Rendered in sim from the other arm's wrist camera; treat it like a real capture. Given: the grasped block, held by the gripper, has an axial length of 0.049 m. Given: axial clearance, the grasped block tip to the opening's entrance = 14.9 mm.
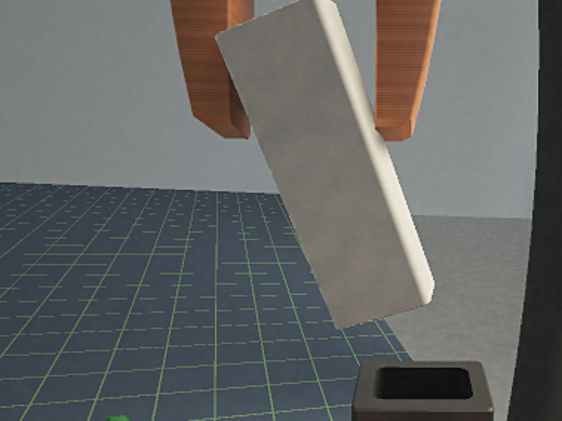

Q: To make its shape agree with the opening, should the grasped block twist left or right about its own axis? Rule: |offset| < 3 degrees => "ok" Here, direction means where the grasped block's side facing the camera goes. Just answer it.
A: Right
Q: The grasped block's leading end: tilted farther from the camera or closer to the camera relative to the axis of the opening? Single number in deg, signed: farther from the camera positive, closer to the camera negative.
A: -1
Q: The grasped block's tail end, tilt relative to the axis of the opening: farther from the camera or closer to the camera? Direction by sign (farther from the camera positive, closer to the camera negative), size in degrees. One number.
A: +1
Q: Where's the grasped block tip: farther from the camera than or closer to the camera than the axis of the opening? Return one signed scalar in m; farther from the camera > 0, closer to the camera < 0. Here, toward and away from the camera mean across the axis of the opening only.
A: -0.0001
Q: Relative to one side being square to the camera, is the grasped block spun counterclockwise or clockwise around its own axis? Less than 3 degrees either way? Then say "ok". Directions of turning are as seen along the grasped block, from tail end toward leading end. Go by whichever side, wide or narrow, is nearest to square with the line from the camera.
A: Clockwise
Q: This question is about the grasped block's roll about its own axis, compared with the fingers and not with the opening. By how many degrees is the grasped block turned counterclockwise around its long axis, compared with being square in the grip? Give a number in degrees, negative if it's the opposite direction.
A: -7
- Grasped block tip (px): (386, 305)
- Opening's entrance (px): (422, 382)
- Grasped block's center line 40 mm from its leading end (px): (298, 76)
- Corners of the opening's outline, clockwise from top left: (376, 367), (467, 367), (474, 399), (371, 399)
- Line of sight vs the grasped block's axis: 72 degrees
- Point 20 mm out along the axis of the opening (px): (424, 277)
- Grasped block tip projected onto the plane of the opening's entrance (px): (387, 382)
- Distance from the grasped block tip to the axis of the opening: 0.0064 m
